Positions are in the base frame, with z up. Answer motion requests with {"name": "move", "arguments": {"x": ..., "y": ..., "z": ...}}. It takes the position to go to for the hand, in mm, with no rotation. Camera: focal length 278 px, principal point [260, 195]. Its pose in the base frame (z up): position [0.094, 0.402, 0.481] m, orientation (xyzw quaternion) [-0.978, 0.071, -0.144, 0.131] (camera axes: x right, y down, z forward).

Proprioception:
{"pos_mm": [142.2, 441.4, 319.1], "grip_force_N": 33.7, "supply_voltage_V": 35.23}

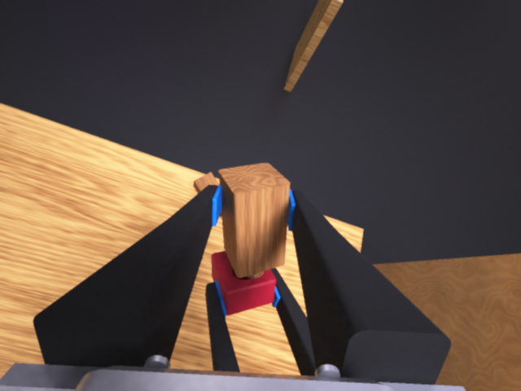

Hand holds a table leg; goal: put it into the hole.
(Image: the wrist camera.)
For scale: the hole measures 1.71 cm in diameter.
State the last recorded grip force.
33.7 N
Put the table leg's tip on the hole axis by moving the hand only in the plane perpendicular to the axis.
{"name": "move", "arguments": {"x": 135.9, "y": 443.1, "z": 317.4}}
